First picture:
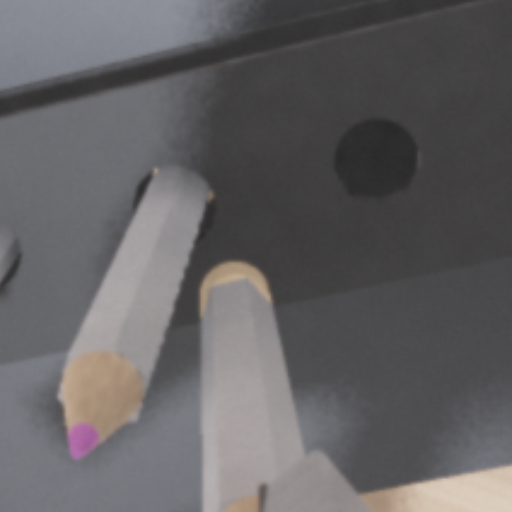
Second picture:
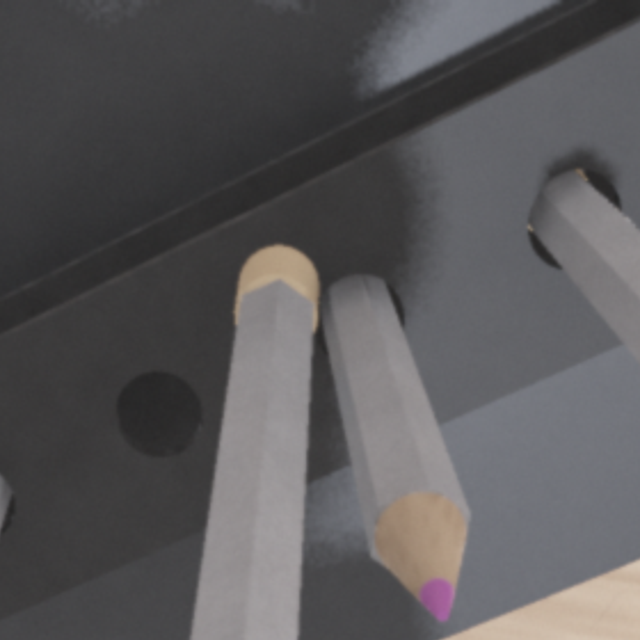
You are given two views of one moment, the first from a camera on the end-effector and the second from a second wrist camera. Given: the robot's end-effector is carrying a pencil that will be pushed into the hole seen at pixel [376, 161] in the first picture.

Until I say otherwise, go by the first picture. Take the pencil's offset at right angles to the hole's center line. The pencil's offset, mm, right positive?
-16.9 mm

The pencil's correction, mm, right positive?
16.9 mm

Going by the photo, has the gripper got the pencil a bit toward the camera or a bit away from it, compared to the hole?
A bit away from the camera, 16.5 mm.

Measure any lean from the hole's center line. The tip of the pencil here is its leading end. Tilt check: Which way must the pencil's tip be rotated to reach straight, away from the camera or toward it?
The tip must be rotated 6.9° toward the camera.

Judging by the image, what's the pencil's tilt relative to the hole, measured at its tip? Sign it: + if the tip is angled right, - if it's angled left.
-4.9°
